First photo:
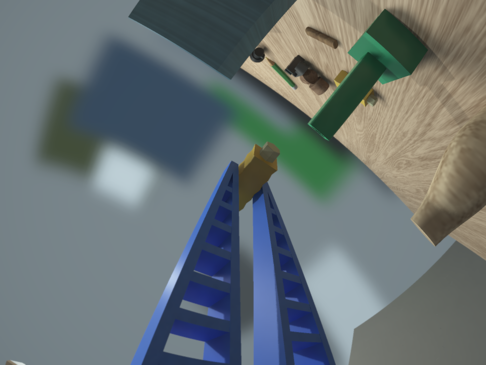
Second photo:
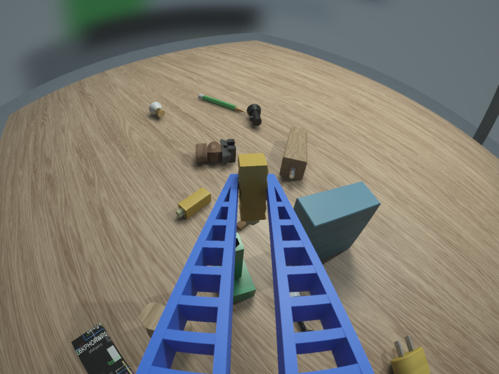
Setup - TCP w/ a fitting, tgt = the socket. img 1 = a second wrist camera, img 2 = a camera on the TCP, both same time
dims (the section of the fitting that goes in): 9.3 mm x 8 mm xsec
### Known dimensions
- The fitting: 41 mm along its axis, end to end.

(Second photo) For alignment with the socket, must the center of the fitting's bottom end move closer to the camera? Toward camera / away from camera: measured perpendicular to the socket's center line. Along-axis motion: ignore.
Yes
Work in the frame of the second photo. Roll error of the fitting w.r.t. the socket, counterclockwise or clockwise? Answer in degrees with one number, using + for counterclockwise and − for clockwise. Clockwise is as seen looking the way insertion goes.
-15
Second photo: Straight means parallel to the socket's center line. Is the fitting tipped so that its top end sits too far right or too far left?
left
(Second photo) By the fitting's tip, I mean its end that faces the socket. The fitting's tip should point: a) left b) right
a
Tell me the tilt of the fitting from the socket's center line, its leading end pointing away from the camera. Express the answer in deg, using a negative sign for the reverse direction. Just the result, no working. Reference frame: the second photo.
-10
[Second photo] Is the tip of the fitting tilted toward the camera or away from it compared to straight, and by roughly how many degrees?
Toward the camera, 10°
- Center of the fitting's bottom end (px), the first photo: (273, 147)
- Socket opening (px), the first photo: (318, 131)
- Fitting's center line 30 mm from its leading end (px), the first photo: (240, 187)
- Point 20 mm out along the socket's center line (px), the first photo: (292, 162)
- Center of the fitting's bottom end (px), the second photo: (252, 220)
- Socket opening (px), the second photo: (232, 242)
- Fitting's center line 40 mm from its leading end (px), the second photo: (252, 161)
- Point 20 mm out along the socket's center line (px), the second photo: (232, 225)
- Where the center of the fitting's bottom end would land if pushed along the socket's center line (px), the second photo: (249, 238)
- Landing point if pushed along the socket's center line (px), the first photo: (299, 116)
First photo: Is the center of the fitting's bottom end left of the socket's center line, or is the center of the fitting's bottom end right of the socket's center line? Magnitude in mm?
Left, 12.0 mm
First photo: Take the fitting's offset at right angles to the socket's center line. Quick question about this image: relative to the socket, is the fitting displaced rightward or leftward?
It's displaced leftward.
